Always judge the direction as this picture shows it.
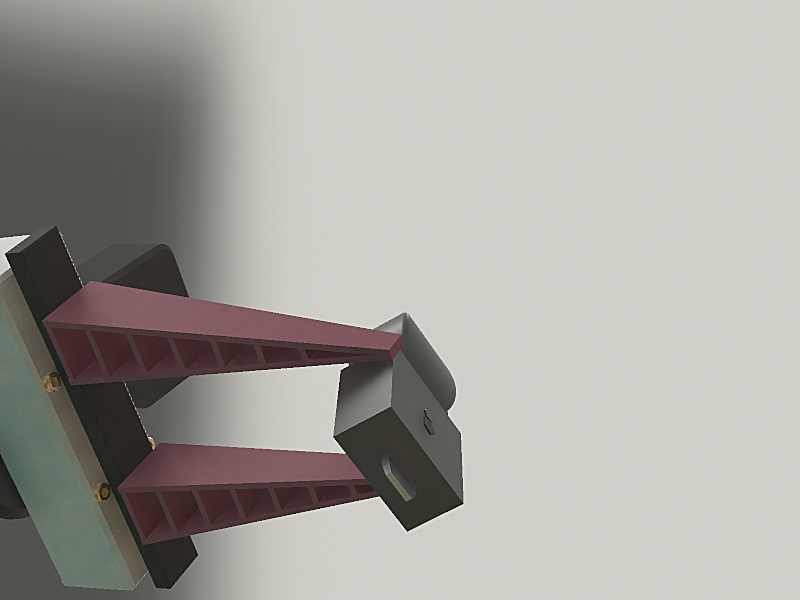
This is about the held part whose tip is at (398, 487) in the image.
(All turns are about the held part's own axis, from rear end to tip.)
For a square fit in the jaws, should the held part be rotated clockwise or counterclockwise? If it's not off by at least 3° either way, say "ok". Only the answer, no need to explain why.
clockwise
